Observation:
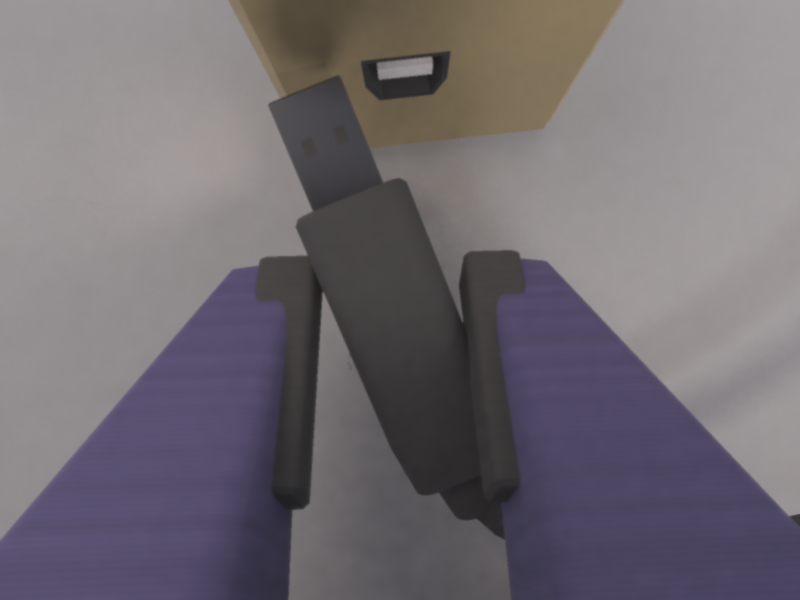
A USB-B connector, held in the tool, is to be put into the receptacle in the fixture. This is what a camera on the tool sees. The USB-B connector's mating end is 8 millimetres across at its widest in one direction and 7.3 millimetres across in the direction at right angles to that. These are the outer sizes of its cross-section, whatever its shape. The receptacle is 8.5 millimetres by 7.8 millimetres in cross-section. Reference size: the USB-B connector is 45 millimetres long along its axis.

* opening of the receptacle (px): x=406, y=78
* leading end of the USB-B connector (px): x=307, y=98
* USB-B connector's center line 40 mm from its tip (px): x=442, y=424
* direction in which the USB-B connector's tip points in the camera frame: [-0.38, -0.92, -0.11]
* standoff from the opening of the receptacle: 3.3 mm
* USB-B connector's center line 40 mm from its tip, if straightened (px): x=341, y=471
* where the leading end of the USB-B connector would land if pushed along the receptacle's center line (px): x=305, y=70

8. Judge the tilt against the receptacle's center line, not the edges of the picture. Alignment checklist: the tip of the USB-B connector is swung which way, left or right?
left

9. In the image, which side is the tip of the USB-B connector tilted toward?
Left

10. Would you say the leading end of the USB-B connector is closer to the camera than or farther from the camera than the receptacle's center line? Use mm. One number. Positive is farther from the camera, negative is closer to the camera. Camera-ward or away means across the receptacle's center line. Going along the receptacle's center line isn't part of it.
-3.4

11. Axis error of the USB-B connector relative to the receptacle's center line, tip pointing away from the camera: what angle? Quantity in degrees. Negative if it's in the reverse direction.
-11
